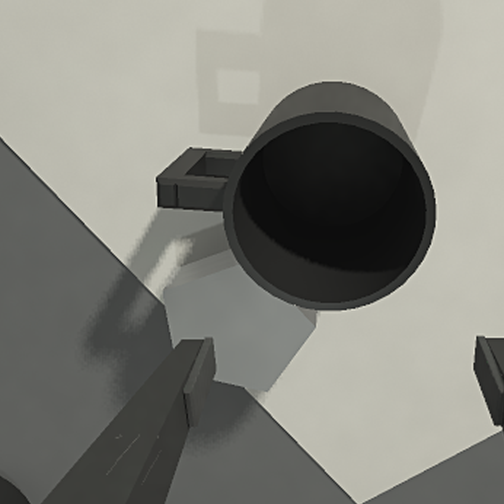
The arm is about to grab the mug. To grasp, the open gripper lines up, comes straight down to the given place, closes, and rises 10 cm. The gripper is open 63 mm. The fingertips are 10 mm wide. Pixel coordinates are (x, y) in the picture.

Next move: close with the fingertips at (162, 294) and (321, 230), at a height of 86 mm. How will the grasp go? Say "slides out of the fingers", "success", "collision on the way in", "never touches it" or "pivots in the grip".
never touches it
